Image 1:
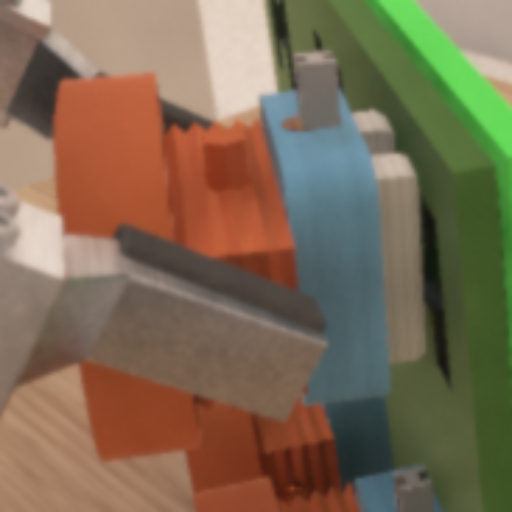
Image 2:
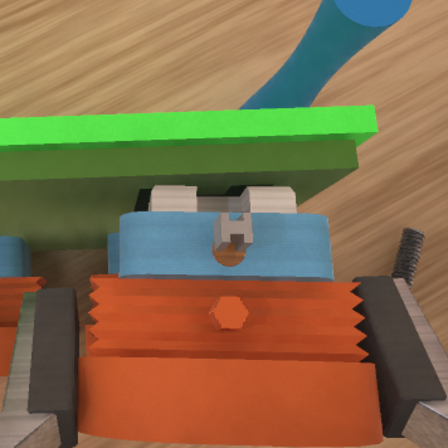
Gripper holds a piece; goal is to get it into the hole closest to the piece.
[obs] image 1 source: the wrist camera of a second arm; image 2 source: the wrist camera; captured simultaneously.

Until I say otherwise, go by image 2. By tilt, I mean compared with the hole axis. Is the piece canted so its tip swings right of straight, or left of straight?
Right
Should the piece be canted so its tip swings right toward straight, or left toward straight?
Left
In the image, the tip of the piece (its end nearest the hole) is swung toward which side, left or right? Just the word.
right
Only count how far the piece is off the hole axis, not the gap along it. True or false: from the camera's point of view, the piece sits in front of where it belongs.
True
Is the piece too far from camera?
No
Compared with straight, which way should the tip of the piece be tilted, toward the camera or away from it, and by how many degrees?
Toward the camera, 4°
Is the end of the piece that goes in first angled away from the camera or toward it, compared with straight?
away
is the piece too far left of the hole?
no
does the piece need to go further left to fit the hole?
yes
